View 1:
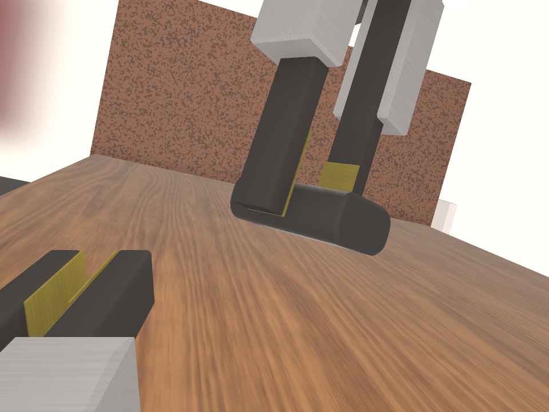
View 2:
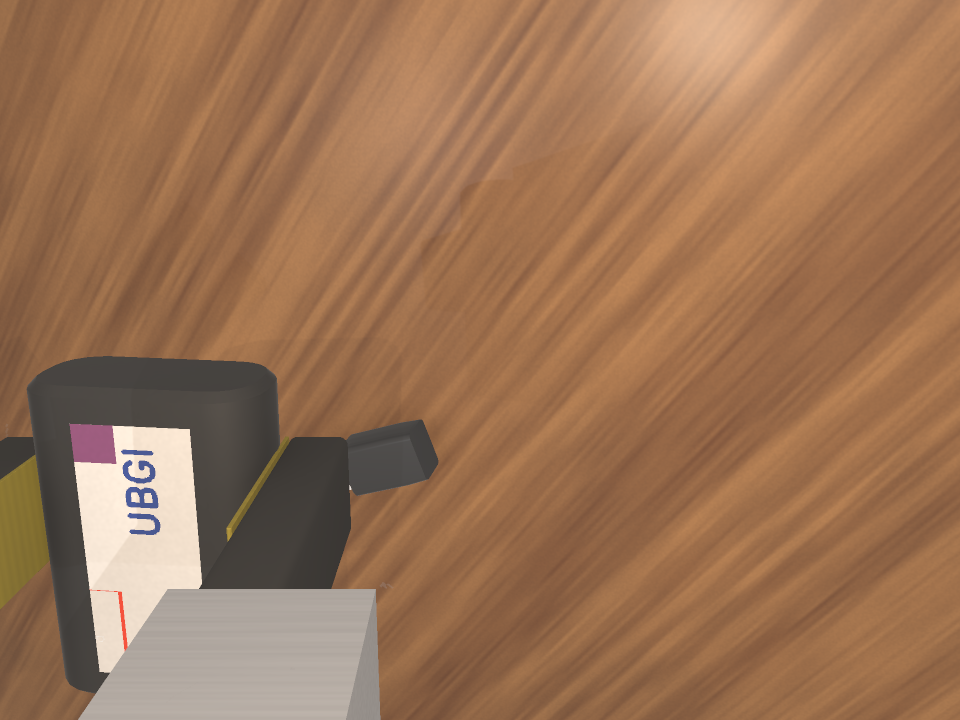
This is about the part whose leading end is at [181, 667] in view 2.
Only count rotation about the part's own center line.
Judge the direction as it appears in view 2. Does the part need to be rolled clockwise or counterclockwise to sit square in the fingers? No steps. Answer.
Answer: counterclockwise

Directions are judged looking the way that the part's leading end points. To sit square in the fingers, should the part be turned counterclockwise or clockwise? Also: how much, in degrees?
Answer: counterclockwise, 4.1°
